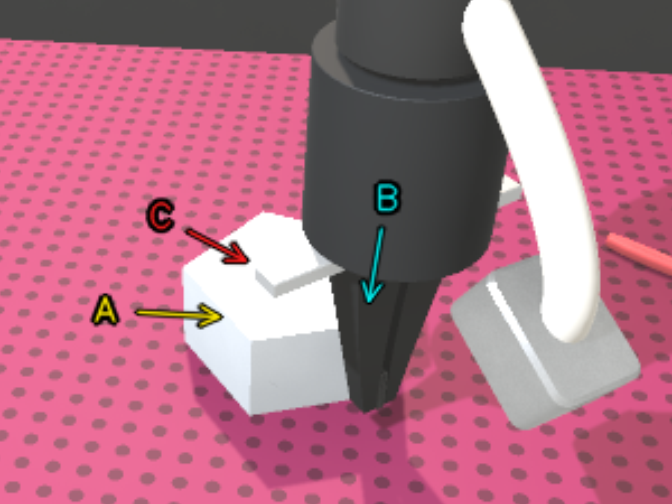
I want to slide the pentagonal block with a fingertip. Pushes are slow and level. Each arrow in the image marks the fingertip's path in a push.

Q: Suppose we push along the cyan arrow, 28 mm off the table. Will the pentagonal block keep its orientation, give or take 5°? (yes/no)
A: no
